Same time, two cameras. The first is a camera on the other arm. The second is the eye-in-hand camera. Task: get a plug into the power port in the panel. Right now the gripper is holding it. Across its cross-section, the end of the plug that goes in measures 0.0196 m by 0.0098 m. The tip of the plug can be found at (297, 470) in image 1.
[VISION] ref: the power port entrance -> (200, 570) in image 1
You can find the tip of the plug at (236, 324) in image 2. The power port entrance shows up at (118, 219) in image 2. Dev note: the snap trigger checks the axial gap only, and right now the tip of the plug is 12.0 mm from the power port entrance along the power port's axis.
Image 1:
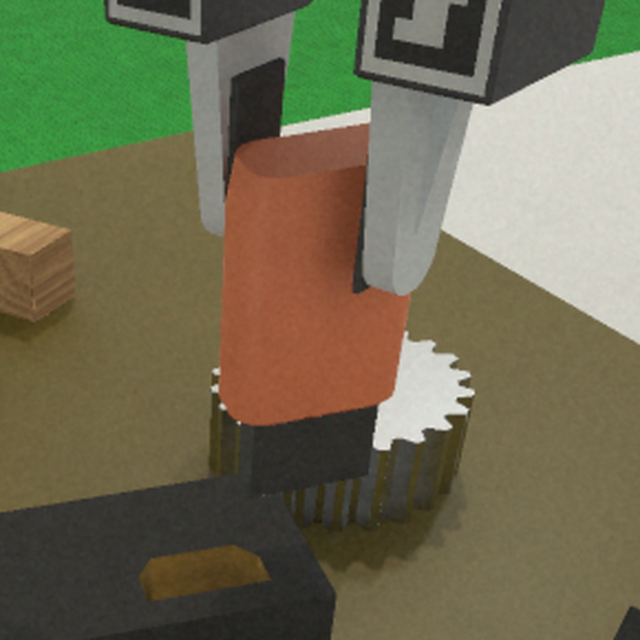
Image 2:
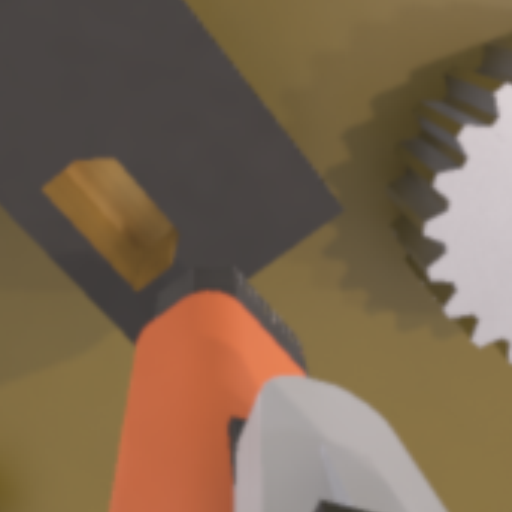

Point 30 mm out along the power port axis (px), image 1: (205, 404)
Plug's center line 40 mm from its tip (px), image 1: (323, 220)
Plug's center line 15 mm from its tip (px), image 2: (243, 395)
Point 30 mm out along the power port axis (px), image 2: (97, 327)
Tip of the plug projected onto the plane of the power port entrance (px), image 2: (229, 282)
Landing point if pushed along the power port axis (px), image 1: (291, 531)
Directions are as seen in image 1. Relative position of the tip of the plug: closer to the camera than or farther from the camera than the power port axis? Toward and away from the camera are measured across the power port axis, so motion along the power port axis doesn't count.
Farther
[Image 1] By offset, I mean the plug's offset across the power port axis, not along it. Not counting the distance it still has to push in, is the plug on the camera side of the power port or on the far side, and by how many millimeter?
On the far side, 11.5 mm.
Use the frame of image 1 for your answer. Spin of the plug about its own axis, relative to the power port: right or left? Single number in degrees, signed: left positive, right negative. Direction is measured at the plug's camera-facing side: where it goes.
-1
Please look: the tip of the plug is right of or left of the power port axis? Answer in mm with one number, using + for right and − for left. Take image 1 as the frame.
+14.5
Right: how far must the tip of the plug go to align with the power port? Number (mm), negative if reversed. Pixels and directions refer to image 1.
-14.5
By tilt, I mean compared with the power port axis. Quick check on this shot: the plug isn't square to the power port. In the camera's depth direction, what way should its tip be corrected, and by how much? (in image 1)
Toward the camera, 3°
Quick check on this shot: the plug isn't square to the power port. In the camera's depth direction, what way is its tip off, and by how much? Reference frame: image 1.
Away from the camera, 3°
